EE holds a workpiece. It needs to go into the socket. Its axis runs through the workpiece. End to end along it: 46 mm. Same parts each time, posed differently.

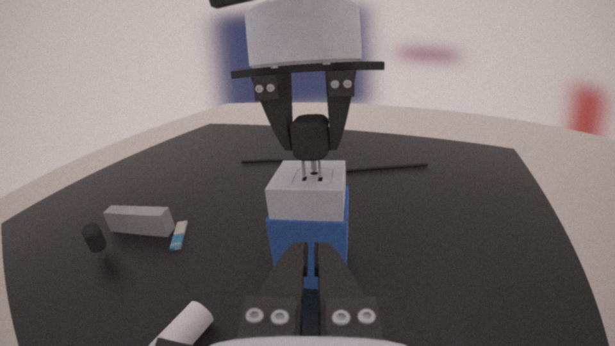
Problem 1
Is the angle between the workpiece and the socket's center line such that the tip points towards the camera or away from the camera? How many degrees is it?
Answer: 0.0°

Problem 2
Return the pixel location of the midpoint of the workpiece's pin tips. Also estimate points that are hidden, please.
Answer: (313, 173)

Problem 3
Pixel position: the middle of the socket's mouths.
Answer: (313, 176)

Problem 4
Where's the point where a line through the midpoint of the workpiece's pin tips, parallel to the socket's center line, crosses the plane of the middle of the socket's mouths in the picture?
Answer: (313, 176)

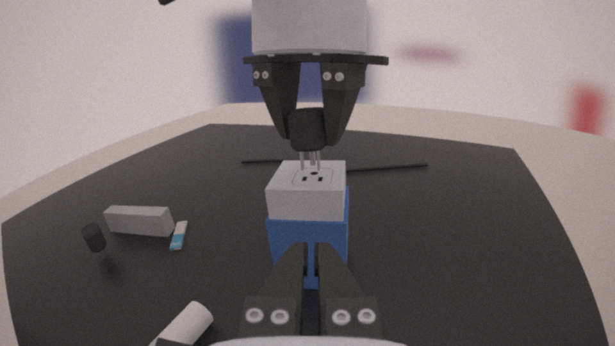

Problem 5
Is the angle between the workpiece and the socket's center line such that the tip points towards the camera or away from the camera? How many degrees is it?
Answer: Towards, 4.6°

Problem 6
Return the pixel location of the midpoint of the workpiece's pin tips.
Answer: (312, 167)

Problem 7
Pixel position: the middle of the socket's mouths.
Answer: (313, 176)

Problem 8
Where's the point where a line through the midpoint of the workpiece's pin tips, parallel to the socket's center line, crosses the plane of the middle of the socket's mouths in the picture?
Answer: (312, 177)

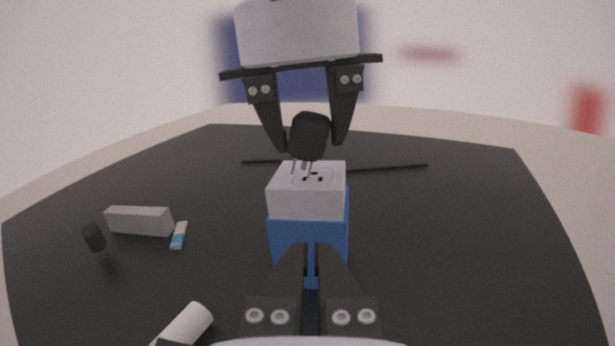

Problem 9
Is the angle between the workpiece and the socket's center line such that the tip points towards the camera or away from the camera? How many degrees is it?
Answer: Away, 3.0°

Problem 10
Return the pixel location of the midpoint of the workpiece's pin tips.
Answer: (301, 172)

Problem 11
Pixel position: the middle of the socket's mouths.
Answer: (313, 176)

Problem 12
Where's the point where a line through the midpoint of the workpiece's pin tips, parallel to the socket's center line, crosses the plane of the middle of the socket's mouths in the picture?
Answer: (302, 180)

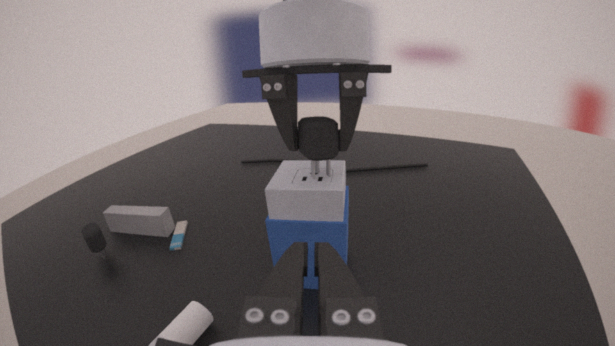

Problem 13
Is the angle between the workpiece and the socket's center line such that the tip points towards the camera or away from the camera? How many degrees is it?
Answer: Towards, 4.0°

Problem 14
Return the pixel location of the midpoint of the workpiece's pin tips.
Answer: (318, 174)

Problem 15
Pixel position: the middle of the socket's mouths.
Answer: (313, 176)

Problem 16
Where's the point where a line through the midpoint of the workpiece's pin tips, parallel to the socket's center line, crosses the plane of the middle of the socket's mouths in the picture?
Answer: (318, 175)

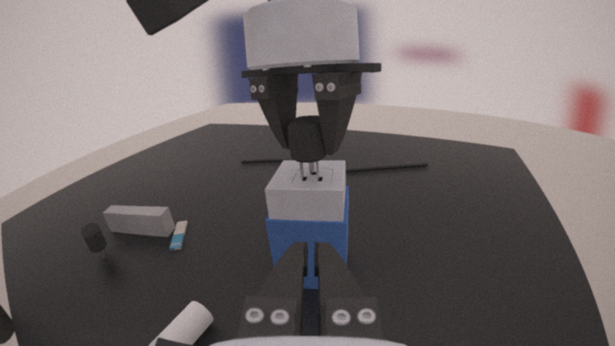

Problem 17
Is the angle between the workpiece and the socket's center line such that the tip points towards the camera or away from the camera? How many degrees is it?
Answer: 0.0°

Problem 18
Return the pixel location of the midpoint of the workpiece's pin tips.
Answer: (311, 174)

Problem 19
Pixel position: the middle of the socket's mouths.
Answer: (313, 176)

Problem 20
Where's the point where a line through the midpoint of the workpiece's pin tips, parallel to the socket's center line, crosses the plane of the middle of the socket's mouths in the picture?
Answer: (311, 176)

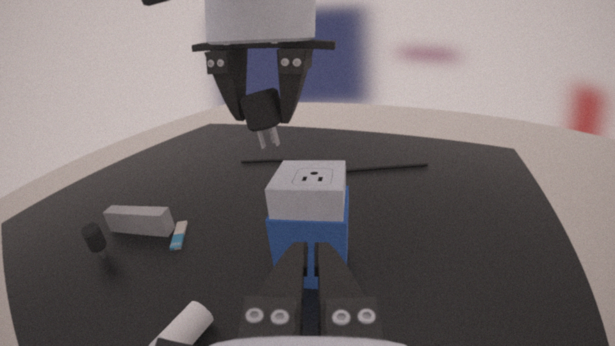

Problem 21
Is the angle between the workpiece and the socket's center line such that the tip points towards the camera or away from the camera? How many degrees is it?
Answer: Towards, 2.9°

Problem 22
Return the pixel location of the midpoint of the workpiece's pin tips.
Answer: (272, 144)

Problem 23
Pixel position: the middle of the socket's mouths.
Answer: (313, 176)

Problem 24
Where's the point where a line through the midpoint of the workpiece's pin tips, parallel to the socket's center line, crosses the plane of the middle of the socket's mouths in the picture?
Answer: (276, 171)

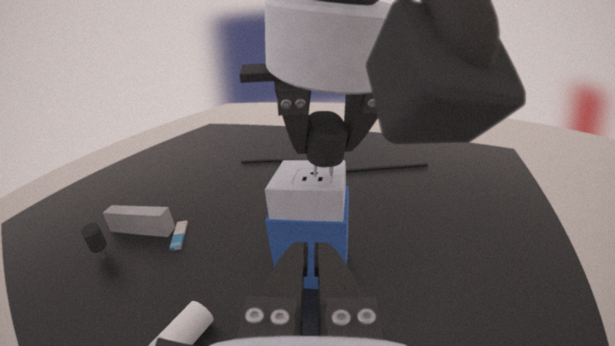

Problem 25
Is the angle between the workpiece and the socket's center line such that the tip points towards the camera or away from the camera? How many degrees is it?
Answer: Away, 19.8°

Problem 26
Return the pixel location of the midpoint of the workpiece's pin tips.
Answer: (321, 169)

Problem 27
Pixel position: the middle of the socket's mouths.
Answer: (313, 176)

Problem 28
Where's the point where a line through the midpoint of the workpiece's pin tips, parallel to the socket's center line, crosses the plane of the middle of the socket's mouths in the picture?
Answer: (321, 176)
